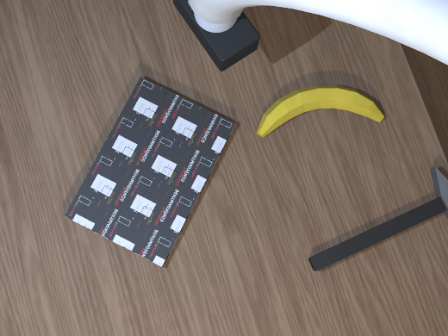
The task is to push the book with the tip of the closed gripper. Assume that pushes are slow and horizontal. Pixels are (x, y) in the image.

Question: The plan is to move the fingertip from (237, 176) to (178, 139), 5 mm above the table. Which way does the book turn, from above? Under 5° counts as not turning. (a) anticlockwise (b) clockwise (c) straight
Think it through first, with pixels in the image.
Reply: In the image, it goes mostly left.
The center of mass is at (151, 170).
The push's line passes above the center of mass.
Pushing left, above the center of mass, turns it counterclockwise.
Answer: a
